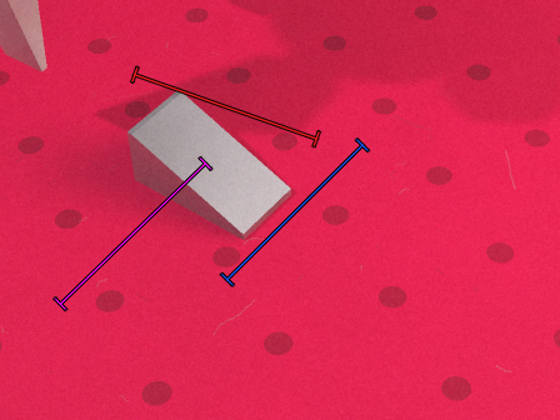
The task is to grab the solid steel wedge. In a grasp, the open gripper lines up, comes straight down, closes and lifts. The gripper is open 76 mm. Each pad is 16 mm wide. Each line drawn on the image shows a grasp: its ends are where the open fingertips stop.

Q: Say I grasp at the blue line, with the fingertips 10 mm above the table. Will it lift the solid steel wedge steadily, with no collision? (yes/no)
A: no
